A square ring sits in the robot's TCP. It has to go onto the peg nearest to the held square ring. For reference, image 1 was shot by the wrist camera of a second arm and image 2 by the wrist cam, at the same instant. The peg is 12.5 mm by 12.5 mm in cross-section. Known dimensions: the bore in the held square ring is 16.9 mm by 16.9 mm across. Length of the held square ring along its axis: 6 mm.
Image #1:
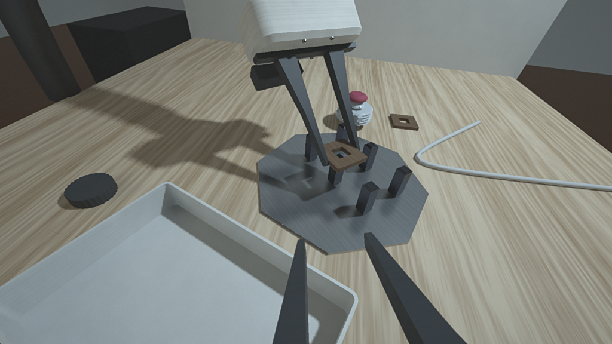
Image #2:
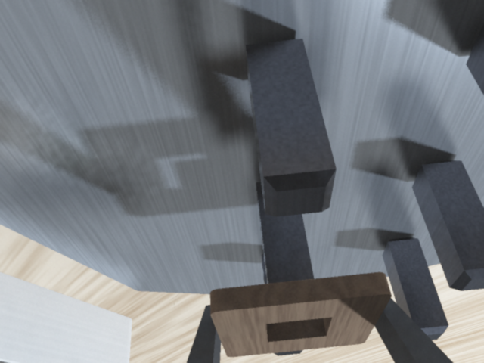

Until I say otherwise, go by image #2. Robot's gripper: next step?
It's lined up and straight, so push it straight on.
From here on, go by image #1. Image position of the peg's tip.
(339, 156)
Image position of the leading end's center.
(340, 156)
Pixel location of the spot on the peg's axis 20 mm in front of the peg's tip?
(342, 142)
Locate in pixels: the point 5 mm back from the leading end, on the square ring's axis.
(341, 152)
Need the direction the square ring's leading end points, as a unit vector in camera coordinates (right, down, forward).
[-0.07, 0.74, 0.66]
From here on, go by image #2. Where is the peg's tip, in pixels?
(292, 303)
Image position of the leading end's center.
(295, 309)
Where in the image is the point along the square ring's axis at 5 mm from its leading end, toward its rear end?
(297, 328)
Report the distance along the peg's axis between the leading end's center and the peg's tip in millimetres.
1.4 mm
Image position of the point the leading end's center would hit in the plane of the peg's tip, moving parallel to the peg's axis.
(294, 305)
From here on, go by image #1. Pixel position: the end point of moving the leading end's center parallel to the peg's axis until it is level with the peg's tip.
(340, 157)
